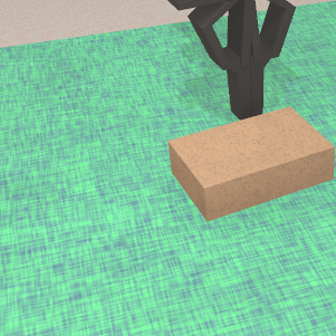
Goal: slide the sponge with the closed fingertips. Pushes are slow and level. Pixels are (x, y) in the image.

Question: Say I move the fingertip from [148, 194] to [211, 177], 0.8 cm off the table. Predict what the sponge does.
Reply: It slides along with almost no turn.
